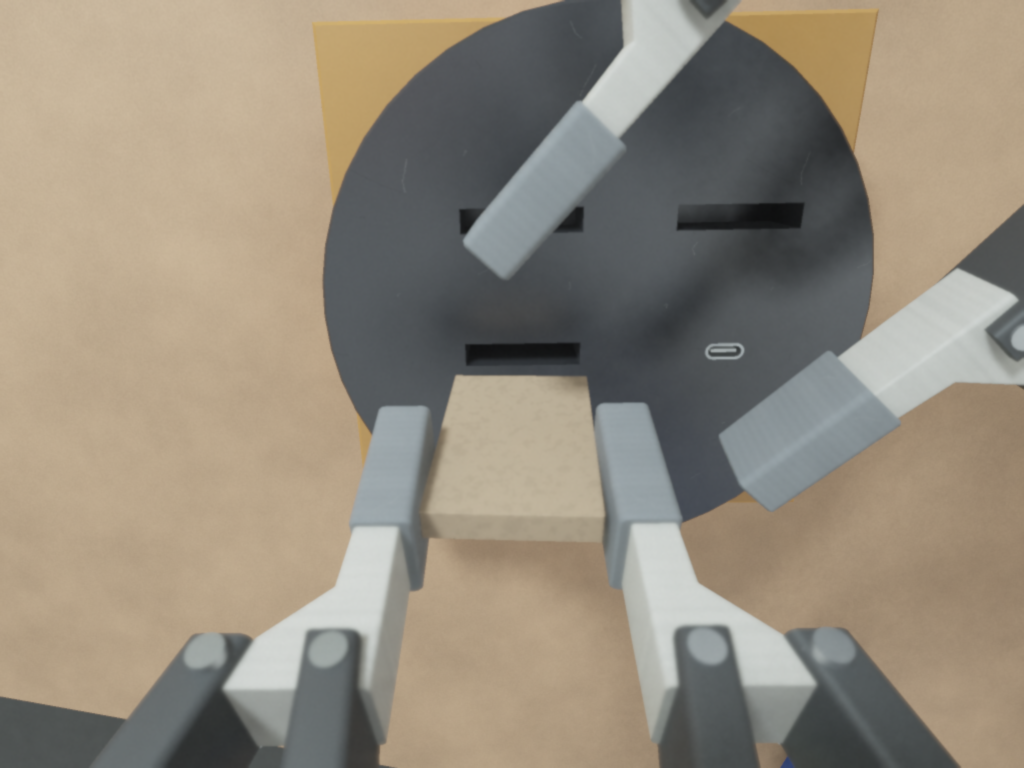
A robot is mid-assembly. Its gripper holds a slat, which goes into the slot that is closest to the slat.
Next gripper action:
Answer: Swing the slat's rear end 3° right and 8° towards the camera, pivoting on its leading end. Shift the slat 0.9 mm right and 0.9 mm towards the camera. Then push it straight in.
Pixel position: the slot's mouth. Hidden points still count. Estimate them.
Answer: (522, 354)
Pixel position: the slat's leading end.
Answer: (520, 386)
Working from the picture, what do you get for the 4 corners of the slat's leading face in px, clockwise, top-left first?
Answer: (456, 375), (586, 376), (585, 397), (457, 396)
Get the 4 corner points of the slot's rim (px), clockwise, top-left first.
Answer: (464, 344), (580, 342), (579, 364), (465, 366)
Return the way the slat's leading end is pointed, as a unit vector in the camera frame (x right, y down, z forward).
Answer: [0.06, -0.48, 0.88]
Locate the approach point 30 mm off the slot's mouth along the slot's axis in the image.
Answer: (525, 396)
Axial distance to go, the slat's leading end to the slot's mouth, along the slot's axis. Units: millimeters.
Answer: 21.2 mm
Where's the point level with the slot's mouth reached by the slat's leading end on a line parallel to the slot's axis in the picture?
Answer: (519, 357)
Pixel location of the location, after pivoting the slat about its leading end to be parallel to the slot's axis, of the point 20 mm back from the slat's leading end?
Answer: (522, 422)
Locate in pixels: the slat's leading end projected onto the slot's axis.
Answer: (524, 382)
